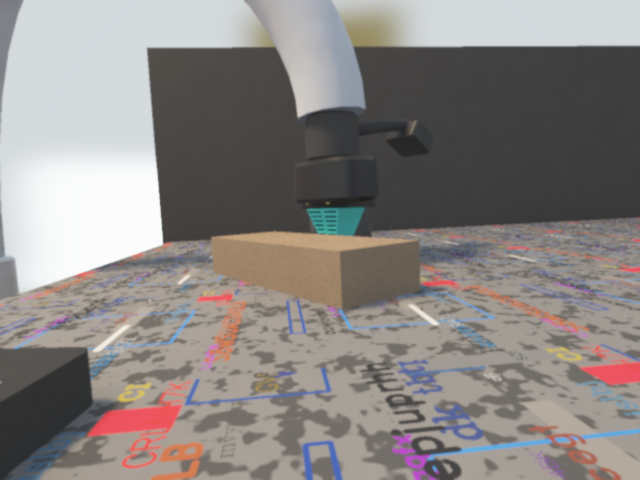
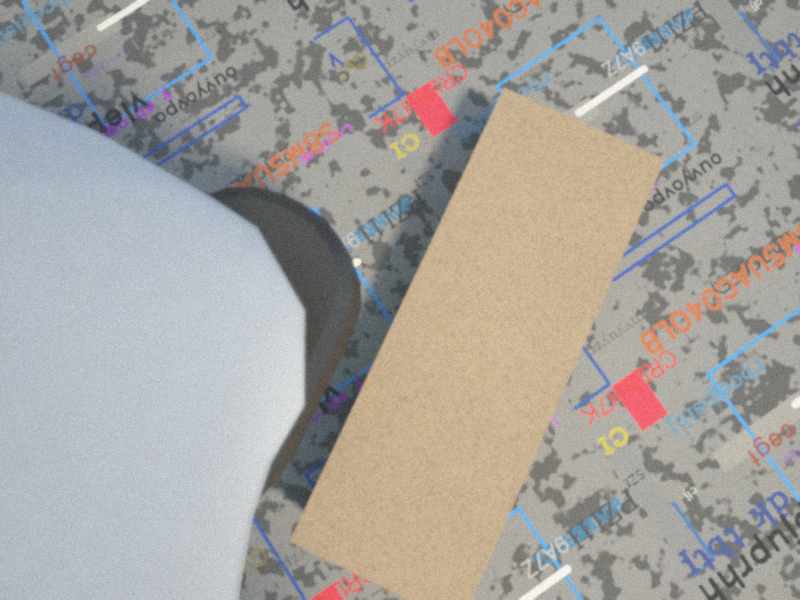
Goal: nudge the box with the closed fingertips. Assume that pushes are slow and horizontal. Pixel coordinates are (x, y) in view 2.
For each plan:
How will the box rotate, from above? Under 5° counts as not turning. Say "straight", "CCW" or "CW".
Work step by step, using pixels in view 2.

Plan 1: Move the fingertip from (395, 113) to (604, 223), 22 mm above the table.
Center of mass: (477, 344)
Looking along the push, its line passes 73 mm left of the center of mass.
Pushing on the left turns it clockwise.
Answer: CW
